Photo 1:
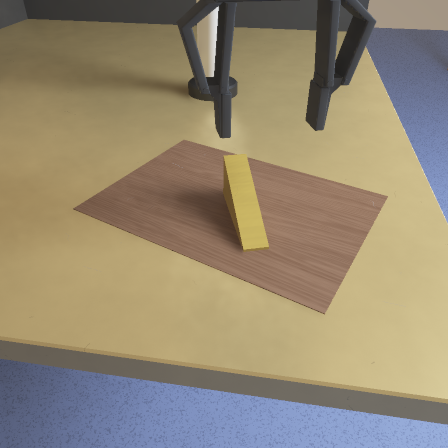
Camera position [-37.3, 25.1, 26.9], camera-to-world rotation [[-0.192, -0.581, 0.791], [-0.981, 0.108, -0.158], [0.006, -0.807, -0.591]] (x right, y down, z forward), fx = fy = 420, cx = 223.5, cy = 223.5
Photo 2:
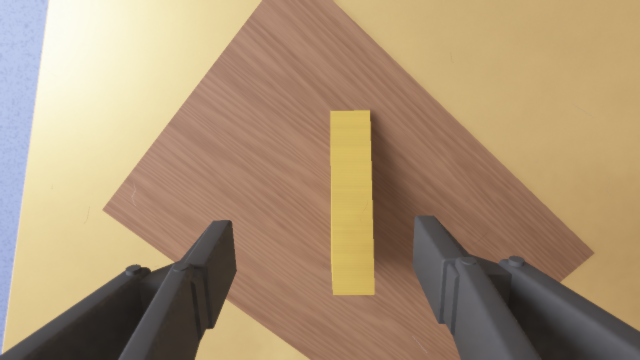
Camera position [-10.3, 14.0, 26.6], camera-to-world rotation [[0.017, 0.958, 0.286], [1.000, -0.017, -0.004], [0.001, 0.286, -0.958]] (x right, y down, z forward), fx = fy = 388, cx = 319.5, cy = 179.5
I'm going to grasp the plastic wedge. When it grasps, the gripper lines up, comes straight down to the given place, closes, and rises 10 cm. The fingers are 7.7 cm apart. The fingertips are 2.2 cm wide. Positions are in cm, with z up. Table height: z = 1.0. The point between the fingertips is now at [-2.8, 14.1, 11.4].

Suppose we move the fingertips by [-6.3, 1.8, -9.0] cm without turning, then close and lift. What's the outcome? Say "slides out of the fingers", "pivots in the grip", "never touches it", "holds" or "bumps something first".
never touches it
